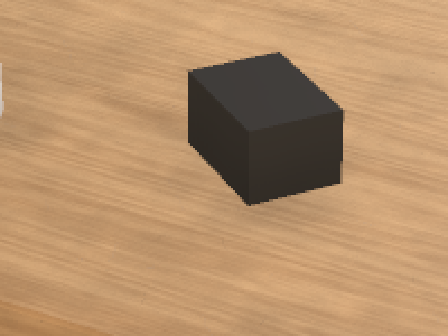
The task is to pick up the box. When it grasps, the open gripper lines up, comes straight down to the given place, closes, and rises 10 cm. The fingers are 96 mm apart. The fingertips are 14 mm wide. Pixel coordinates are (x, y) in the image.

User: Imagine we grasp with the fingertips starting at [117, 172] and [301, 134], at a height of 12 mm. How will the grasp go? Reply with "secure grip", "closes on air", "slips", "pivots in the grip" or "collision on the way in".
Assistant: collision on the way in
